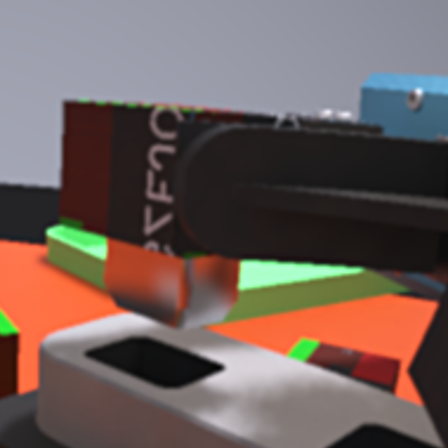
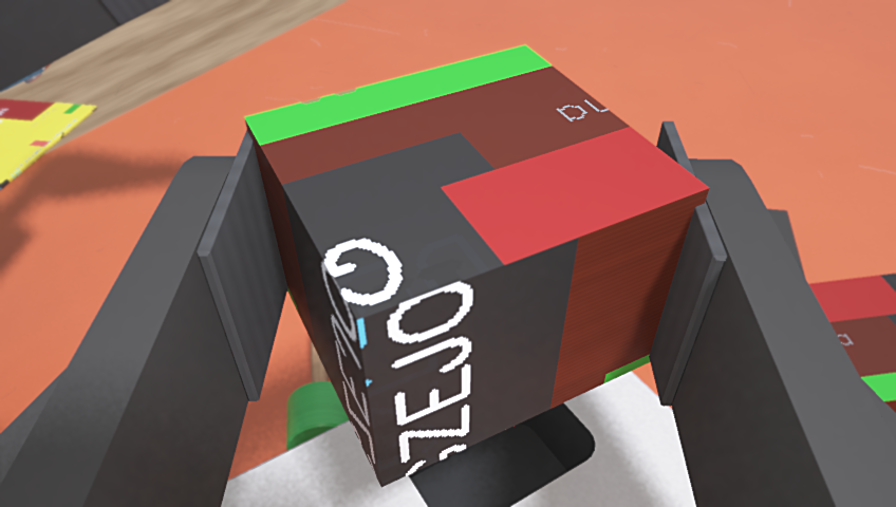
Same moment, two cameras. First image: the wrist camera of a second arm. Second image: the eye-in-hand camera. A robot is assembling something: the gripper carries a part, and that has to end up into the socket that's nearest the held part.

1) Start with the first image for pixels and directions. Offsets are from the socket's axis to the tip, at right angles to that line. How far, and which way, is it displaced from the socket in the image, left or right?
2.0 mm right

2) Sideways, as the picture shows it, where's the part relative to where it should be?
Too far right

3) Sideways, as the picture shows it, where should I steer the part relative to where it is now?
Further left

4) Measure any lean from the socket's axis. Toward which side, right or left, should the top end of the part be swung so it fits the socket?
left

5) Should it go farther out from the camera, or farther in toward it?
Farther out from the camera, 3.7 mm.

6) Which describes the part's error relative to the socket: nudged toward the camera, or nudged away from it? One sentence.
It's nudged toward the camera.

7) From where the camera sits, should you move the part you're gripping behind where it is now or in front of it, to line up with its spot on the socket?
Behind

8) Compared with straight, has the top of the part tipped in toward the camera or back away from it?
It has tipped 3 degrees back away from the camera.
